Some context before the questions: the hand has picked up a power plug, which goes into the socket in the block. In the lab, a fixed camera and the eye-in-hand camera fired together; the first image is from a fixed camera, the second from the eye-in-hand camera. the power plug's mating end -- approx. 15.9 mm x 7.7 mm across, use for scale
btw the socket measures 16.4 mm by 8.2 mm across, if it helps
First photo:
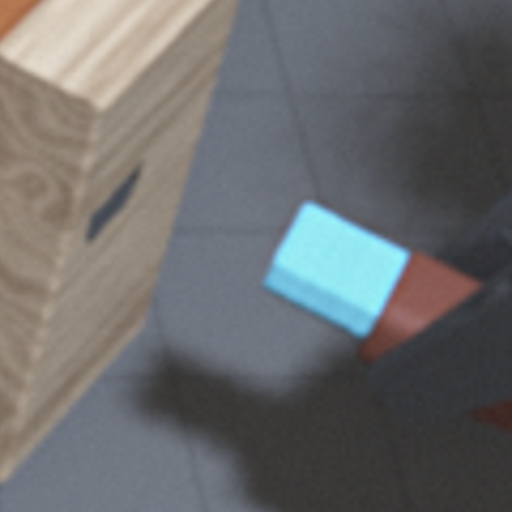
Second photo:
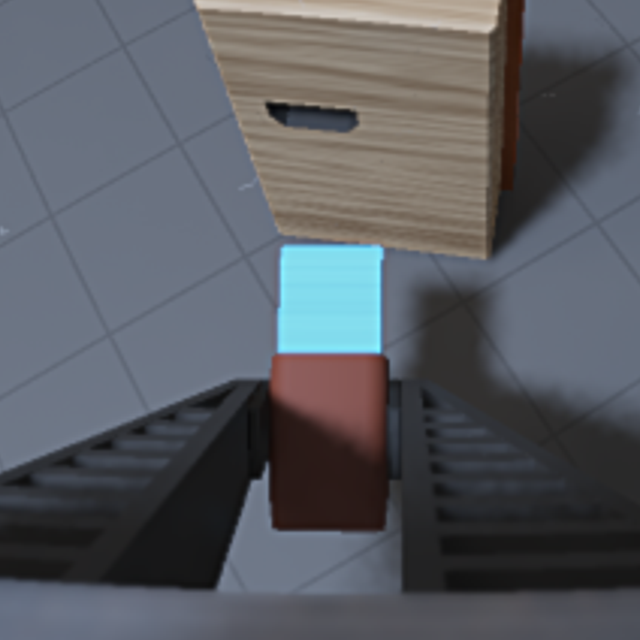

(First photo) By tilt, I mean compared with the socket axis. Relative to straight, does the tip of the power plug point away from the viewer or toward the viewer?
toward
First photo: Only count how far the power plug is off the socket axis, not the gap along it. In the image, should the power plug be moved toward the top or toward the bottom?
Bottom
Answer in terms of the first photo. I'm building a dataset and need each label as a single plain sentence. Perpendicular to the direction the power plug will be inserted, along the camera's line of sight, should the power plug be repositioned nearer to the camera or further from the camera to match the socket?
It should be repositioned nearer to the camera.
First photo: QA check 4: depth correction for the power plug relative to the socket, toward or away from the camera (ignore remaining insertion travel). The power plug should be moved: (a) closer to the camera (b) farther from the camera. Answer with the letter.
a
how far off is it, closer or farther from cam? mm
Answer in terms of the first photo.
farther, 5.9 mm
